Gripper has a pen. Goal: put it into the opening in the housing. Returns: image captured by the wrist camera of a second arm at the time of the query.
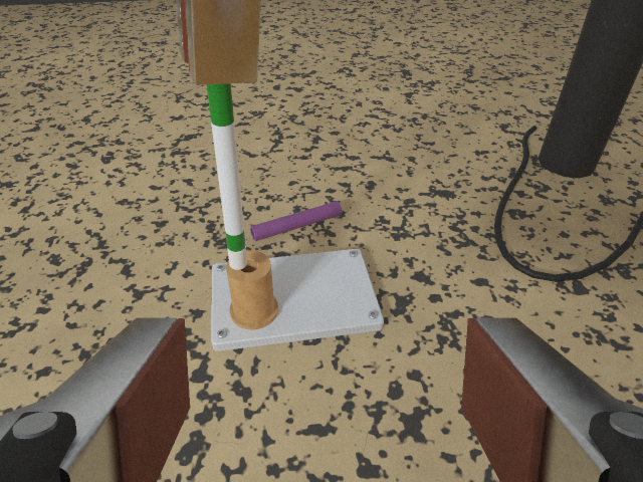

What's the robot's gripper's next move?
Tilt the pen's back end 3° to the far side, pivoting on its lower end. Shift the pen 5 mm right and 6 mm to the far side. Then push it straight in.

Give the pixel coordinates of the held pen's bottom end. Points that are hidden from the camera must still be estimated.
[238, 264]

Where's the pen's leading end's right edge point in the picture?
[245, 263]

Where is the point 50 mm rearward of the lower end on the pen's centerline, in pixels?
[229, 181]

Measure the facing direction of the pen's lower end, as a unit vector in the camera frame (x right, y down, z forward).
[-0.04, 0.72, 0.69]

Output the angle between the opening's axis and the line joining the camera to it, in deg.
46°

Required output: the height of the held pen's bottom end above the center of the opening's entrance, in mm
8 mm

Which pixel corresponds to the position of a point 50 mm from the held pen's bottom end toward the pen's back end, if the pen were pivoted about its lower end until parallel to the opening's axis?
[225, 178]

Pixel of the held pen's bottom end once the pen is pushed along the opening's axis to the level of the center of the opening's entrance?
[240, 275]

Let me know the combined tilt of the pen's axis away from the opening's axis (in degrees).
3°
